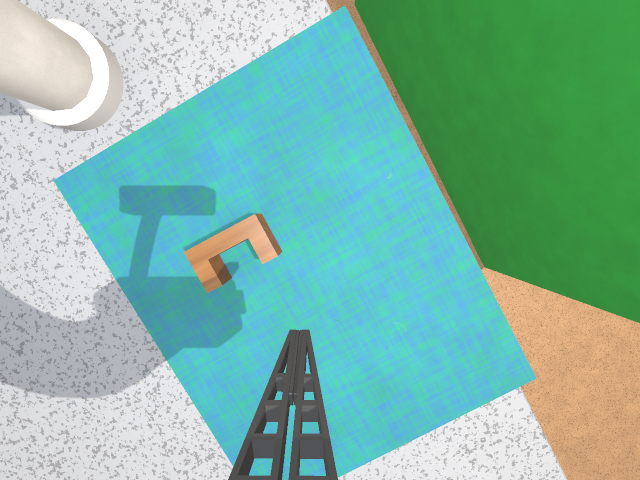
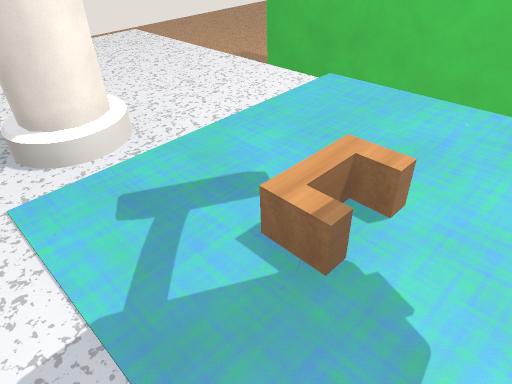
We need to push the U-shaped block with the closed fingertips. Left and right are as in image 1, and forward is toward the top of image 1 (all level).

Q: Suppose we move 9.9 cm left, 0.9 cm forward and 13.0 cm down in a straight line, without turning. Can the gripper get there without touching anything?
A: Yes.
